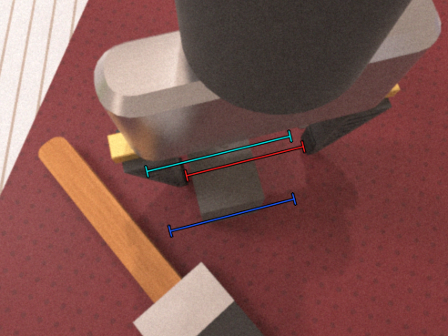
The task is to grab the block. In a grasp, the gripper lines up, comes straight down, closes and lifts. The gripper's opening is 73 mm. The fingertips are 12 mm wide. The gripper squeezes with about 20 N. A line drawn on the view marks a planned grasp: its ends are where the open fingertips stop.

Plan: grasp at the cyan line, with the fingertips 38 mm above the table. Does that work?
No.
